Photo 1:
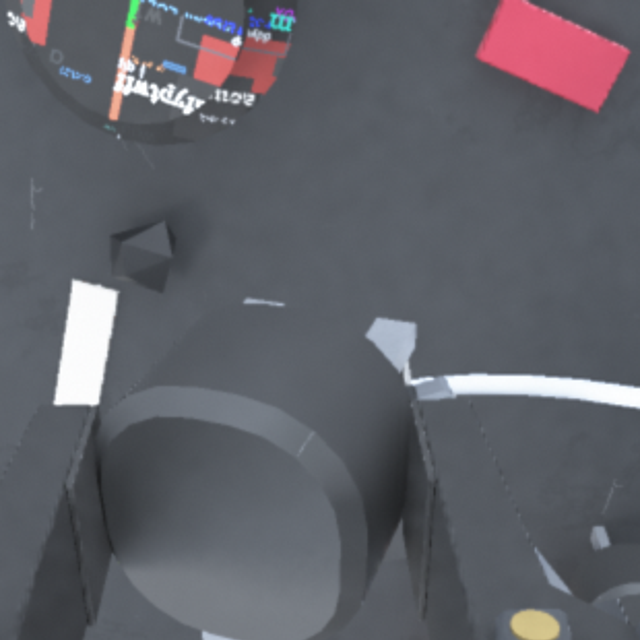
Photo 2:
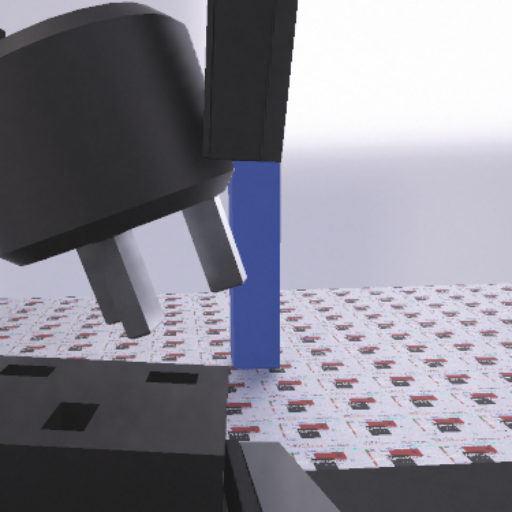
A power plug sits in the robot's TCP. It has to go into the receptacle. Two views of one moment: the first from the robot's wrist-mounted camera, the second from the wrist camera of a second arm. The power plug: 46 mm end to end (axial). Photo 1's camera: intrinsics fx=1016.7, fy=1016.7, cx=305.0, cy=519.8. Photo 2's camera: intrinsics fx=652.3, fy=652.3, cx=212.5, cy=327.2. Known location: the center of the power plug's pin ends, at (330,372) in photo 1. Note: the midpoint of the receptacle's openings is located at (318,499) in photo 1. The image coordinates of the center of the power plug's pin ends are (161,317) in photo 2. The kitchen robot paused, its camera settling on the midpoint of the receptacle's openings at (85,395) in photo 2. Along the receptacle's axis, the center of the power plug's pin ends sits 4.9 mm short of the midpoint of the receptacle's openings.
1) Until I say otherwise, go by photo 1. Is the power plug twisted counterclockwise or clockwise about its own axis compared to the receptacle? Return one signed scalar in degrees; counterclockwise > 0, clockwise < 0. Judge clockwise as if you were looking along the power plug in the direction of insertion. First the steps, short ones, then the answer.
Across its tip, its midline runs from (251,359) to (413,386)
Matched to the receptacle, that would run from (254,373) to (412,371)
So it's rolled about 11° clockwise
Answer: -11
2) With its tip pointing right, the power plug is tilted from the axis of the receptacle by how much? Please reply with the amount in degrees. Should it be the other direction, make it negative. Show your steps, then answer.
Tip at (330,372)
30 mm back along its center line: (263,472)
If it were straight, that would be at (339,466)
The difference has a component of 76.8 px left
At about 7.0 px/mm, that's 76.8 / 7.0 = 11.0 mm
Its tail end leans asin(11.0 / 30) = 22° that way, so its tip points right
Answer: 22
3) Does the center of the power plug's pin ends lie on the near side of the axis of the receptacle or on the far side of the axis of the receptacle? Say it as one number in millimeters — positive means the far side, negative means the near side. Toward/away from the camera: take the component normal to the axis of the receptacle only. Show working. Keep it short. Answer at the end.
Photo 1: tip at (330,372), receptacle at (318,499)
Photo 2: tip at (161,317), receptacle at (85,395)
Let g be the gap along the axis, d the offset away from photo 1's camera, and s the offset to the right in photo 1
s ≈ 3.8 mm
In photo 1 it looks -20.9 mm out along the axis: 0.54 g + 0.84 d - 0.02 s = -20.9
In photo 2 it looks 13.2 mm out along the axis: 0.94 g - 0.32 d - 0.12 s = 13.2
Solving: g = 5.0 mm, d = -28.0 mm
Answer: -28.0
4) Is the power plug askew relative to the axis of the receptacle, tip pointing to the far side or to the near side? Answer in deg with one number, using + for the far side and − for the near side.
-3
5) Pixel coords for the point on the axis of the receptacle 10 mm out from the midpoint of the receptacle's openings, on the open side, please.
(320,530)
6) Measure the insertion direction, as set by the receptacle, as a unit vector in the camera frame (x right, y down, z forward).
[-0.02, -0.56, 0.83]
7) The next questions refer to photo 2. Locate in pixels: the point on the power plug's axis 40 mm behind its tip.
(74,90)
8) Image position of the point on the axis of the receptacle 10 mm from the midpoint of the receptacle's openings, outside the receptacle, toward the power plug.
(84,324)
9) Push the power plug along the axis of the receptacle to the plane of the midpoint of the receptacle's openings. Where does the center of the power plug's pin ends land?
(160,344)
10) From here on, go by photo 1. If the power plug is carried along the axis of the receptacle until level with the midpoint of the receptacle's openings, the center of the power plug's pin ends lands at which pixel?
(329,359)
